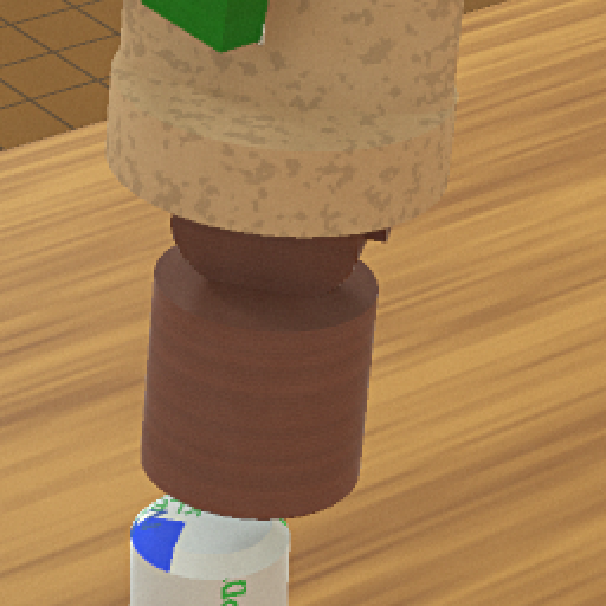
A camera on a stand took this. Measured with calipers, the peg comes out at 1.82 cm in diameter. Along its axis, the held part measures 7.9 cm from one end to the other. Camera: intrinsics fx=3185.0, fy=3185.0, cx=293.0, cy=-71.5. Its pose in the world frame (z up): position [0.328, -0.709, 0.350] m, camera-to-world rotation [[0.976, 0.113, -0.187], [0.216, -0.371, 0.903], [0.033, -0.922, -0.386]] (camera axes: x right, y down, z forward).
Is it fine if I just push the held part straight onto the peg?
Not yet. Tilt the held part's rear end 3 degrees left and 2 degrees to the near side, pivoting on its lower end. Move the held part 4.3 mm left and 1.4 mm to the far side. Then push it straight on.
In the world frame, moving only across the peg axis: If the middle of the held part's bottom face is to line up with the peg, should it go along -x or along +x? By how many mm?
-x, 4.5 mm
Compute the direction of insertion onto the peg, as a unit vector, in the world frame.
[0.00, 0.00, -1.00]
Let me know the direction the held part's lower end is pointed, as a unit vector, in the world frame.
[-0.04, -0.05, -1.00]
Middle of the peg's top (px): (210,519)
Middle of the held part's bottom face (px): (249,463)
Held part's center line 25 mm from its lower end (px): (267,263)
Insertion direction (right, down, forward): [-0.03, 0.92, 0.39]
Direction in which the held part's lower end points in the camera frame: [-0.08, 0.93, 0.35]
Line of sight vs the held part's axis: 60 degrees
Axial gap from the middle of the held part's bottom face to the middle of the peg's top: 8.4 mm
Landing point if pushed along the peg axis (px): (247,527)
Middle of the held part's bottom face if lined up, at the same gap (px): (212,455)
